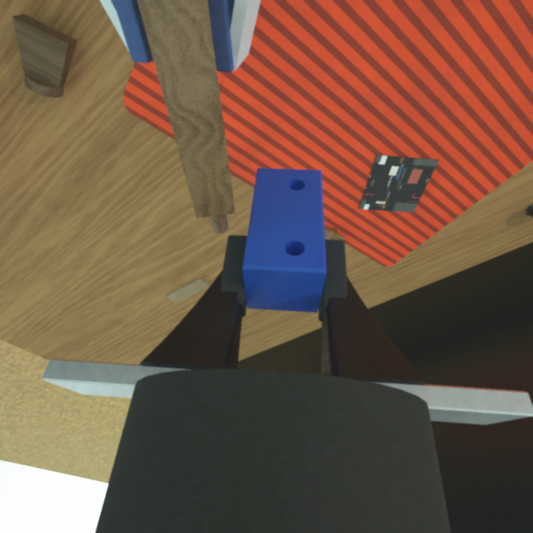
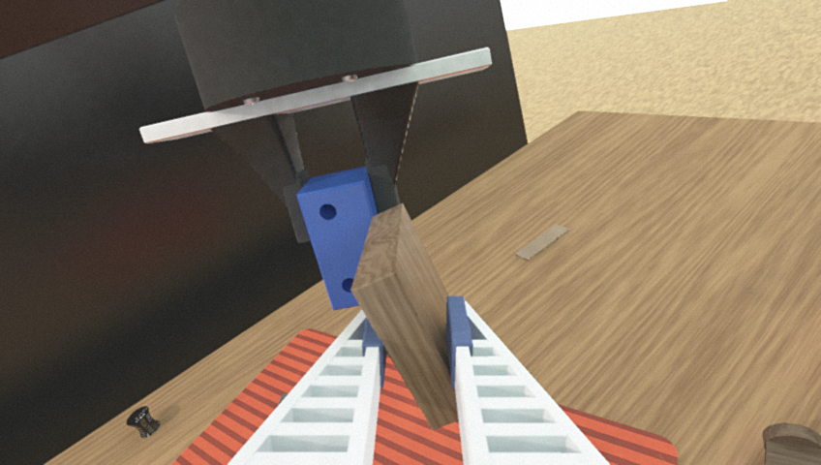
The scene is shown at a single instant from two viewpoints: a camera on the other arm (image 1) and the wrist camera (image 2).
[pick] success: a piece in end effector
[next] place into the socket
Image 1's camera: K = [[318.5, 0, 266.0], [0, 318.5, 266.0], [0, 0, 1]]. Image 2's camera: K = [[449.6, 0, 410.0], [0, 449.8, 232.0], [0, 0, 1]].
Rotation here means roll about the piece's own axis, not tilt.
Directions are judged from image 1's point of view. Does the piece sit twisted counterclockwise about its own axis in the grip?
yes

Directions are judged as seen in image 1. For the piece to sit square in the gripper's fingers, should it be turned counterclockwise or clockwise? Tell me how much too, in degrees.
clockwise, 24.8 degrees

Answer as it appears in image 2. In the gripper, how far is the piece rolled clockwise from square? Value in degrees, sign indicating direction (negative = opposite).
-24.8
